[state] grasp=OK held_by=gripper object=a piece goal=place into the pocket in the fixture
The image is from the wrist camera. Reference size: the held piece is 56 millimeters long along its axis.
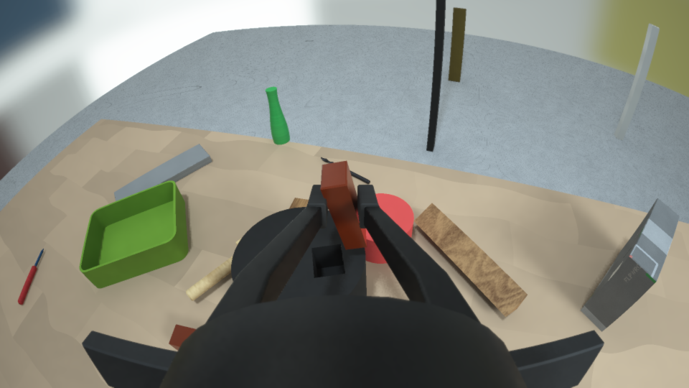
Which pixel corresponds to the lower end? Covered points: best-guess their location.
(356, 237)
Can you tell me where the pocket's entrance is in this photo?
(327, 260)
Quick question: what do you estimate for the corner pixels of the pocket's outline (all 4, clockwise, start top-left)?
(311, 248), (340, 243), (345, 273), (314, 278)
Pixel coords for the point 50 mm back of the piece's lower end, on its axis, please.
(336, 181)
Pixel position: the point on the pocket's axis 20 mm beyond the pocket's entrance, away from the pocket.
(324, 240)
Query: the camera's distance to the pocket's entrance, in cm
19.5 cm
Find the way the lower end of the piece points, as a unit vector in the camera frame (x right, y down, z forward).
[0.22, 0.65, 0.73]
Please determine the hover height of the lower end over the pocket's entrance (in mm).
9.6 mm
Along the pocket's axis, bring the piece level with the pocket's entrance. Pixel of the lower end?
(356, 246)
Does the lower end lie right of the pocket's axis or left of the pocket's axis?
right
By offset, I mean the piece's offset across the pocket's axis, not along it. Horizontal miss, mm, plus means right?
18.7 mm
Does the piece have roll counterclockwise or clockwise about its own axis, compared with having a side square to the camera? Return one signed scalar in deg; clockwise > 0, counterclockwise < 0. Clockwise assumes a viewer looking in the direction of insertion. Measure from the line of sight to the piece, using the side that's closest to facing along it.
14.7
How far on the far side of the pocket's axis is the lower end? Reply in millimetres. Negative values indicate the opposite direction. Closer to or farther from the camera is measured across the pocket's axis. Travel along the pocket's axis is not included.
7.6
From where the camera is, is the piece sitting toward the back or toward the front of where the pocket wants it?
back
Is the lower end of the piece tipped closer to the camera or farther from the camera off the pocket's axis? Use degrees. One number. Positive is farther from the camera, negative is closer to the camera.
4.9
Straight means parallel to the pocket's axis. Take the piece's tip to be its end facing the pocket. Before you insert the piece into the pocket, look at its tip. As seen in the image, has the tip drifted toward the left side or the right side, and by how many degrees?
The right side, 9.1 degrees
